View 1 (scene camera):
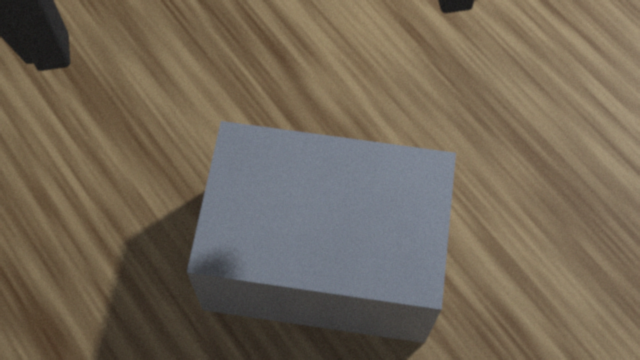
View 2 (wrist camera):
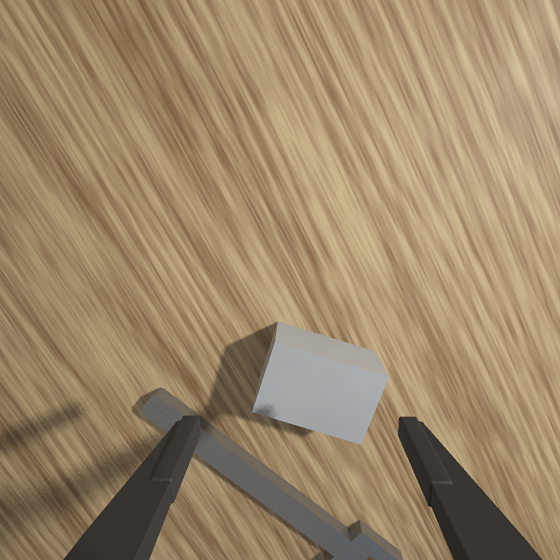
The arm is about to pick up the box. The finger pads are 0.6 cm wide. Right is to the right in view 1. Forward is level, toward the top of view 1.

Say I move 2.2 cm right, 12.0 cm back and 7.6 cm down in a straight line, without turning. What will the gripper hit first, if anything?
Nothing
